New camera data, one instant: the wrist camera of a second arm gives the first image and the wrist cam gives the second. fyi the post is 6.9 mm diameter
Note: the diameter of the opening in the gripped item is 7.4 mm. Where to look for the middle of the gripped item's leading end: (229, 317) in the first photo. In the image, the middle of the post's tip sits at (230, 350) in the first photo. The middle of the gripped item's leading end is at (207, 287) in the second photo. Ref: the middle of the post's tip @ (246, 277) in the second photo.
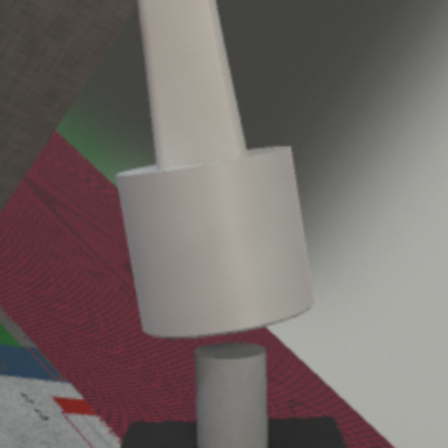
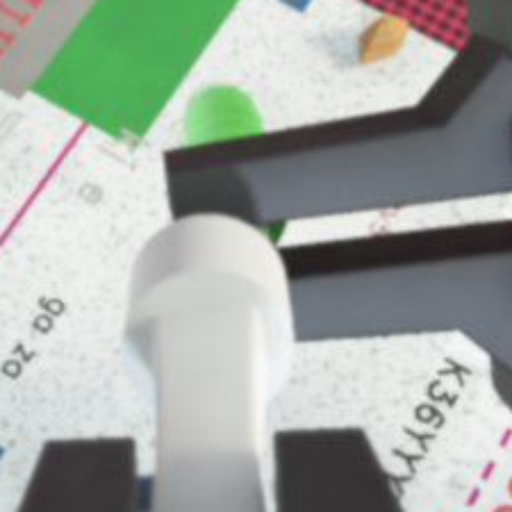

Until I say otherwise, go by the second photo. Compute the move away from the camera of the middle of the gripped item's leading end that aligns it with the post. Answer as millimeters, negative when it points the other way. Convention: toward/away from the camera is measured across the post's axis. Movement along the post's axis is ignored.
0.0
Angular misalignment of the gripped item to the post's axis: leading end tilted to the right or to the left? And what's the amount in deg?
1.3 degrees right
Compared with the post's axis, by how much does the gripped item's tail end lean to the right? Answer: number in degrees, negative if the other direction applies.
-1.3
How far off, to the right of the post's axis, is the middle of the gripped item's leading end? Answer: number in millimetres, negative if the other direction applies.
-4.5
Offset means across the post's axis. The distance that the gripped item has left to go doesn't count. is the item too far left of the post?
yes
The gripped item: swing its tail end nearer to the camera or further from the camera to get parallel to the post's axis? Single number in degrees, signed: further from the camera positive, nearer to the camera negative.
-7.7
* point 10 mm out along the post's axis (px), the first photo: (227, 248)
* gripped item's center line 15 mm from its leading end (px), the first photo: (204, 169)
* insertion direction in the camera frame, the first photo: [0.02, 0.99, 0.15]
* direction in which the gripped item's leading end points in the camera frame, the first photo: [0.16, 0.98, 0.13]
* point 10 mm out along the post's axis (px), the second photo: (250, 301)
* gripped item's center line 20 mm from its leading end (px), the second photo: (208, 366)
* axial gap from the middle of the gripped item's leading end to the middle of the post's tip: 2.3 mm
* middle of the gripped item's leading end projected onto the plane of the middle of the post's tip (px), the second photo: (206, 281)
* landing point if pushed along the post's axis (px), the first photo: (229, 340)
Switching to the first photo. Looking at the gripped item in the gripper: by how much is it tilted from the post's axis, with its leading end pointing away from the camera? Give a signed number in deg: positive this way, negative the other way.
-1.3
